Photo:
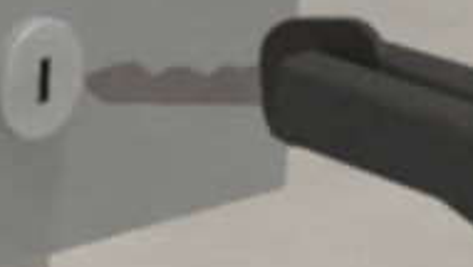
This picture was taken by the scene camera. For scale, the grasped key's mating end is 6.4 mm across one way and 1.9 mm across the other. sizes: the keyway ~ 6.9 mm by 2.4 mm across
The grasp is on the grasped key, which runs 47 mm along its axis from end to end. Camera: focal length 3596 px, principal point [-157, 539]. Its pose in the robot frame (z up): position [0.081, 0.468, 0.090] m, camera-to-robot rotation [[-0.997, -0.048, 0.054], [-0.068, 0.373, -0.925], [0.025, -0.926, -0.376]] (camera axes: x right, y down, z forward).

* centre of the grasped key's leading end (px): [87, 80]
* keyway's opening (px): [44, 80]
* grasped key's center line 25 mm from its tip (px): [241, 81]
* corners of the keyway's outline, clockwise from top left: [39, 58], [50, 56], [48, 102], [37, 104]
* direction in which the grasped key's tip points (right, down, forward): [-0.84, -0.07, 0.54]
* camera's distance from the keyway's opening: 53.5 cm
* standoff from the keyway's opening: 7.2 mm
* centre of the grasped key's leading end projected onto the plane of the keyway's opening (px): [51, 70]
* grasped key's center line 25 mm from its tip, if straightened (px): [219, 116]

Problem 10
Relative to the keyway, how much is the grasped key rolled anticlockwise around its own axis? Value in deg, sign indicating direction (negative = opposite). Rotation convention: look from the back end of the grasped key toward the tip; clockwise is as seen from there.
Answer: 0

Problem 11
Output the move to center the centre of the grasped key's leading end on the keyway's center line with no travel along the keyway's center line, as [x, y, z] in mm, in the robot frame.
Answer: [1.0, 1.1, -1.2]

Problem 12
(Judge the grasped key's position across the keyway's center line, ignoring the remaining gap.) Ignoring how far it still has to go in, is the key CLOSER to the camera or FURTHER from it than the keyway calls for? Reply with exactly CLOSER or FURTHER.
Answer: FURTHER

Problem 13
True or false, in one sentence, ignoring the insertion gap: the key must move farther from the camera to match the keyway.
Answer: False, it must not move farther from the camera.

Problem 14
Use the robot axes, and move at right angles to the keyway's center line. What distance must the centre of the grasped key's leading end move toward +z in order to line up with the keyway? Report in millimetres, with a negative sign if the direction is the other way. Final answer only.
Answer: -1.2

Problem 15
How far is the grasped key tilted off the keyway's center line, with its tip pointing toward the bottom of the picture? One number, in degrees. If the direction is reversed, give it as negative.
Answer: +13

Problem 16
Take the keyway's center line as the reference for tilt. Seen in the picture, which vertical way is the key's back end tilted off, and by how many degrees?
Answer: Up, 13°

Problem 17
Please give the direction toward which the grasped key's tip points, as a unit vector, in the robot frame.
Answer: [0.87, -0.47, -0.15]

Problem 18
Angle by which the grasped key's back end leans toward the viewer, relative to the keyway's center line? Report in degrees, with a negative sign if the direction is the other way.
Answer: -10

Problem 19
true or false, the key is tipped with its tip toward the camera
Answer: true
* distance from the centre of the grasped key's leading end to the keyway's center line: 1.9 mm
